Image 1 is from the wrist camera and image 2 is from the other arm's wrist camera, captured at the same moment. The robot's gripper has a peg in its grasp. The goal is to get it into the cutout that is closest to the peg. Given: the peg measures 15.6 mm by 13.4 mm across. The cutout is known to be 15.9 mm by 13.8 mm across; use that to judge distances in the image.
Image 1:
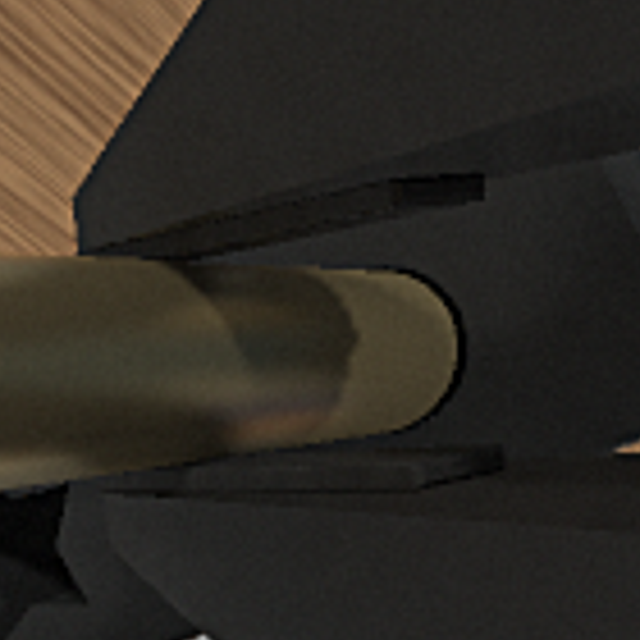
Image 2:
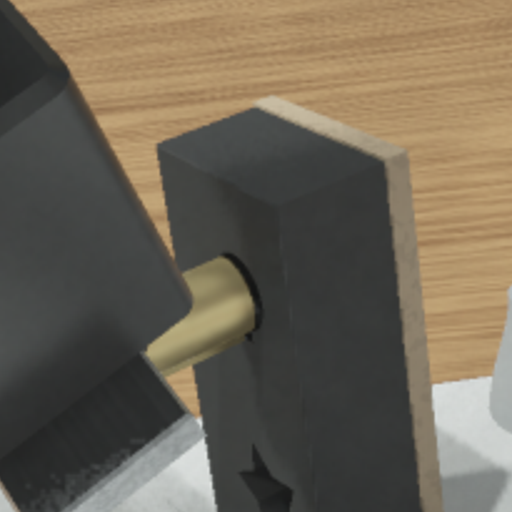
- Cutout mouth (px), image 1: (379, 352)
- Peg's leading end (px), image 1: (376, 353)
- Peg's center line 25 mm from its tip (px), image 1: (236, 360)
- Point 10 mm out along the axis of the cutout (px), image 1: (339, 359)
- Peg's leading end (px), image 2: (235, 293)
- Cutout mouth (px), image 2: (239, 291)
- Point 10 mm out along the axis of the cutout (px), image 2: (189, 313)
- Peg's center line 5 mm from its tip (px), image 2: (210, 305)
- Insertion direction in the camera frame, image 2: [0.84, -0.30, 0.45]
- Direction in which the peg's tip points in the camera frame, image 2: [0.86, -0.34, 0.38]
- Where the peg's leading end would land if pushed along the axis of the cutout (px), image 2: (239, 292)
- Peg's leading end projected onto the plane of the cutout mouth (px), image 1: (378, 352)

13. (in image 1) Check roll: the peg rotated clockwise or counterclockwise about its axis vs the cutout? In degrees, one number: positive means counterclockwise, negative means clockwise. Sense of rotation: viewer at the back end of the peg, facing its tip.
-8

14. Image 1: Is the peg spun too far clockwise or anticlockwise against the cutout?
clockwise

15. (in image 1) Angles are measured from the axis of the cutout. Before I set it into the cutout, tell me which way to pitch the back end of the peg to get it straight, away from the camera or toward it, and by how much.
Toward the camera by 4°

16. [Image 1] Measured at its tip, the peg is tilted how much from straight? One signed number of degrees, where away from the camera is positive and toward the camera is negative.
-4°

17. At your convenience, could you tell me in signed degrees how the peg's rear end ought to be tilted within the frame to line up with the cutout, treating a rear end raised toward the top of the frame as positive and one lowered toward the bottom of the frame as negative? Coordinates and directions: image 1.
-3°

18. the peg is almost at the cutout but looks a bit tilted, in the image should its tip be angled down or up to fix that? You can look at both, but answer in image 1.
its tip should be angled up.
